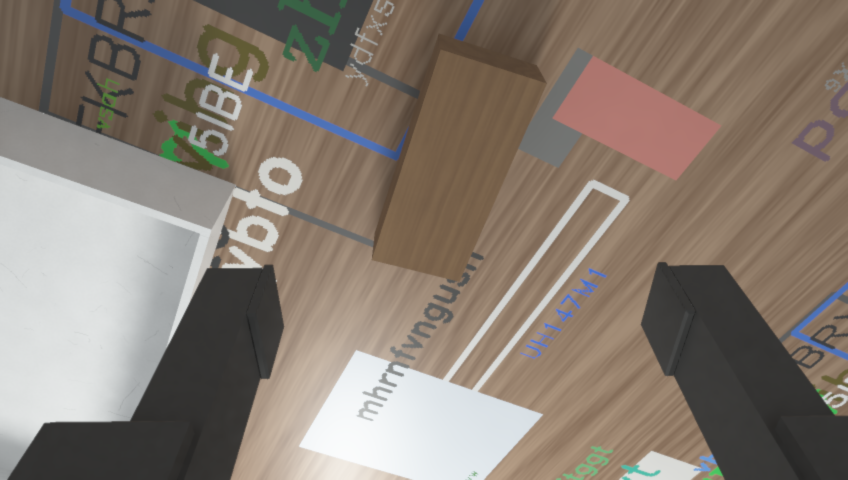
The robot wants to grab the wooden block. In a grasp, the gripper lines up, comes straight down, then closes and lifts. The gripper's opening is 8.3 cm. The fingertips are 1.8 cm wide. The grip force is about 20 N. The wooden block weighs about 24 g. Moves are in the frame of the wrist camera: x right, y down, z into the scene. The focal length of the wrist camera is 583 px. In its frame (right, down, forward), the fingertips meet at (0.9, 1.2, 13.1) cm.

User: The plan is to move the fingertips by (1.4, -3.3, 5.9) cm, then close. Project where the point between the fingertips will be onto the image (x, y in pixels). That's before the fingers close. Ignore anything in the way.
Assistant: (494, 176)

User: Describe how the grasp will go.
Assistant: It's held firmly, and lifts cleanly.

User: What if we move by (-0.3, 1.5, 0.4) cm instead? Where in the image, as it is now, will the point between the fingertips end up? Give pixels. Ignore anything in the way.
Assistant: (448, 359)

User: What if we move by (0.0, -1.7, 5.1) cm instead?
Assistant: (452, 224)
